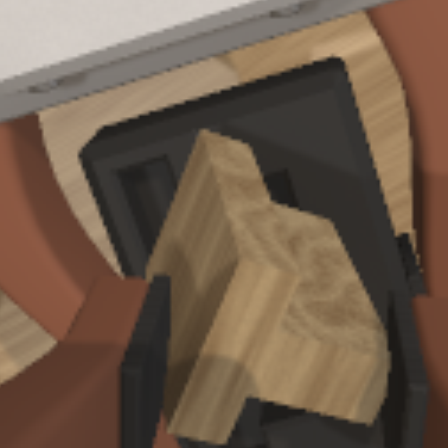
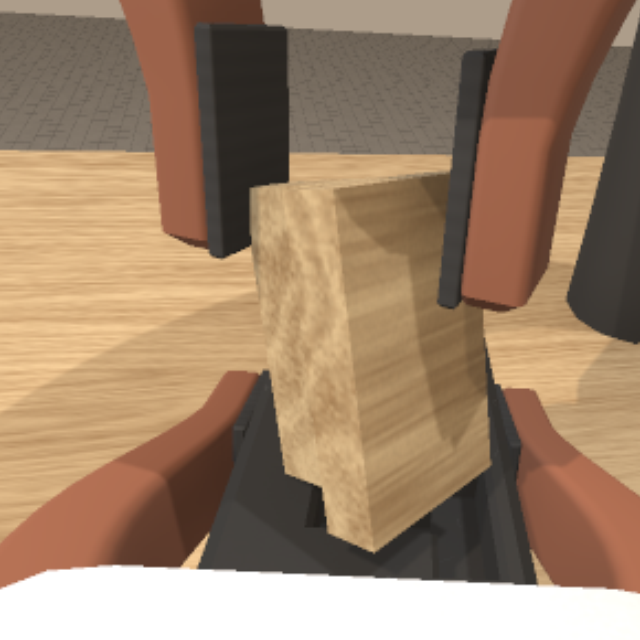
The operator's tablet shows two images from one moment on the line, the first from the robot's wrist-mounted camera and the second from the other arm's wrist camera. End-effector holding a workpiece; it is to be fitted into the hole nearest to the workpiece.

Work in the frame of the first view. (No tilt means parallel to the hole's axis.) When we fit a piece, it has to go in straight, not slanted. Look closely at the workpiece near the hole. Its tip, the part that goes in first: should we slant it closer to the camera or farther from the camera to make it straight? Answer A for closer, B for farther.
B
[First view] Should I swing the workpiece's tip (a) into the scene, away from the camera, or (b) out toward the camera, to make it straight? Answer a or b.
a
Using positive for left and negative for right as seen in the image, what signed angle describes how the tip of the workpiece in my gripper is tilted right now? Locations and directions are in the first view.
14°
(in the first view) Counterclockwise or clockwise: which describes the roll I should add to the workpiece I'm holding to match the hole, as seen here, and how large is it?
Counterclockwise, 40°.
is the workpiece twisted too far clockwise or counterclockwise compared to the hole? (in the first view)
clockwise
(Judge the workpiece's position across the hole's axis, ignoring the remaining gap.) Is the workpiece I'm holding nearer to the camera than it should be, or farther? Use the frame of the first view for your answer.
It's nearer than it should be.
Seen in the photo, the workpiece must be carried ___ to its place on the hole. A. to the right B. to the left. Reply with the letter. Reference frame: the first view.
B
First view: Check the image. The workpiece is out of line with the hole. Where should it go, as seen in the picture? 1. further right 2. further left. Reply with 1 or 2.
2
